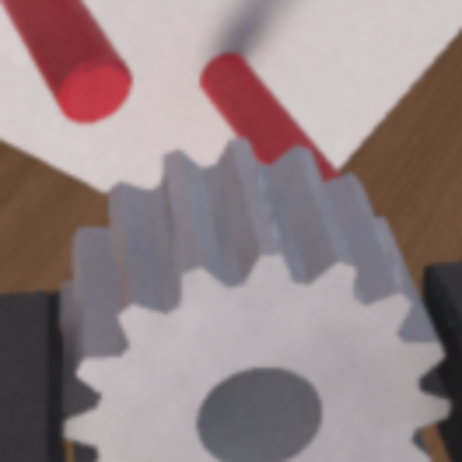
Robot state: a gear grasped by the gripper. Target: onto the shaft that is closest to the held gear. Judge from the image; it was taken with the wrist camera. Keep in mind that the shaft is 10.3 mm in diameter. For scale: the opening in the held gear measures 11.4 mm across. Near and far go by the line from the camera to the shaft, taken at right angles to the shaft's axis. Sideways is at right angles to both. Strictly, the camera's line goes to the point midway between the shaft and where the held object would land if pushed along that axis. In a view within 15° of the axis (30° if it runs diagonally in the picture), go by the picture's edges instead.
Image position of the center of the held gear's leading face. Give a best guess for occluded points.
(230, 283)
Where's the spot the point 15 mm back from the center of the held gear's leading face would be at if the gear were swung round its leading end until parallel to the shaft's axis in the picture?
(304, 401)
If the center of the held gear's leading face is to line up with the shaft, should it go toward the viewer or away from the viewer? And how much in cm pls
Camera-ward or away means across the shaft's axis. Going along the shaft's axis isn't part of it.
0.0 cm
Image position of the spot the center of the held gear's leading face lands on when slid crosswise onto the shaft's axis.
(220, 293)
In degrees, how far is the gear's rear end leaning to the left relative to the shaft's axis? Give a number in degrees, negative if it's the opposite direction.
+14
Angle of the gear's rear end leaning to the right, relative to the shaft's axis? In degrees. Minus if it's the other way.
-14
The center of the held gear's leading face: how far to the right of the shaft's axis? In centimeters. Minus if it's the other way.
+0.1
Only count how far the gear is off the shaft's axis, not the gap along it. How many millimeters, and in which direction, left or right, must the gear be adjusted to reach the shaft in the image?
1 mm, left
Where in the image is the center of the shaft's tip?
(98, 95)
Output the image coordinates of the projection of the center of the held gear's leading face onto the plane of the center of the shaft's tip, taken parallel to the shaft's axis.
(106, 87)
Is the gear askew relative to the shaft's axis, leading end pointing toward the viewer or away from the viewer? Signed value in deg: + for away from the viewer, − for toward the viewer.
+15
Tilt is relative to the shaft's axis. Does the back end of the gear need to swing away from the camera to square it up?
Yes
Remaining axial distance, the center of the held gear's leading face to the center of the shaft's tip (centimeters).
3.5 cm
